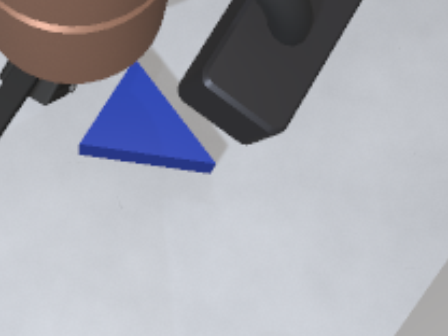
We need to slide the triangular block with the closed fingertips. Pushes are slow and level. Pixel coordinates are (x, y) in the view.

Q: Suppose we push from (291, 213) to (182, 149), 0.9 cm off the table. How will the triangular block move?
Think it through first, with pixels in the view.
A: In the view, it goes mostly left.
The center of mass is at (141, 127).
The push's line passes through the center of mass.
Pushing left, through the center of mass, slides it with almost no turn.
Answer: It slides along with almost no turn.
